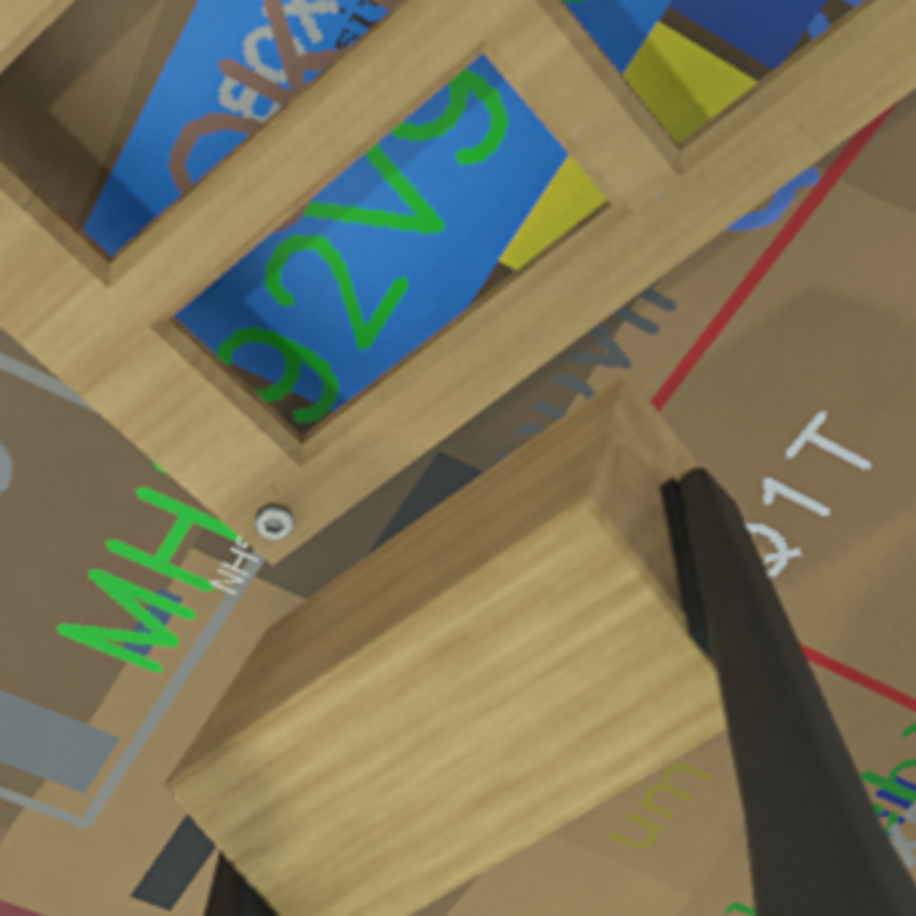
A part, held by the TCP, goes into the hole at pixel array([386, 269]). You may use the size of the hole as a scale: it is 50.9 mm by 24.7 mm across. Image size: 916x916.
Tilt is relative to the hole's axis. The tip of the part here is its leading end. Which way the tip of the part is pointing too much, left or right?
It points too much to the right.

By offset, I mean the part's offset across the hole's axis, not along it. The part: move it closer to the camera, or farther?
Closer

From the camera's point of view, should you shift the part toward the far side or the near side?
The near side

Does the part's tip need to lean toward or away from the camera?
It needs to lean toward the camera.

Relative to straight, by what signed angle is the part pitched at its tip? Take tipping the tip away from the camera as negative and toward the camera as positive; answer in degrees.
-15°

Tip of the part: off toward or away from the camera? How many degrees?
Away, 15°

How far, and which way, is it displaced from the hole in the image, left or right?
10.5 mm right
